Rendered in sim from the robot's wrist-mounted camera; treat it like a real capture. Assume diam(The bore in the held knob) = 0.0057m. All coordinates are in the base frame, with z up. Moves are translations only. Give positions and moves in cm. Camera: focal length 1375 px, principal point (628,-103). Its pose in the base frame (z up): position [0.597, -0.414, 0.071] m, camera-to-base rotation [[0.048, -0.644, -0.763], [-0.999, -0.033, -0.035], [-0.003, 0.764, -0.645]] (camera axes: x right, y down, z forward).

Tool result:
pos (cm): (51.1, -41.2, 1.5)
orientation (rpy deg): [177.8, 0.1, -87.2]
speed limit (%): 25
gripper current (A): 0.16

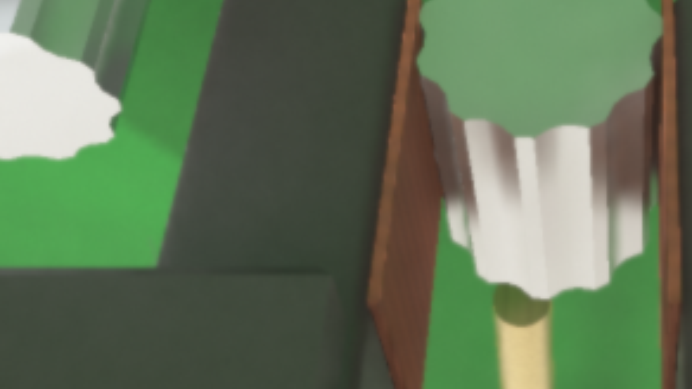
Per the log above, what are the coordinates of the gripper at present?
(51.1, -41.2, 1.5)
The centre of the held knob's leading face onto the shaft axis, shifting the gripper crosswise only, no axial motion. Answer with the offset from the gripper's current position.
(0.0, 0.3, -0.1)
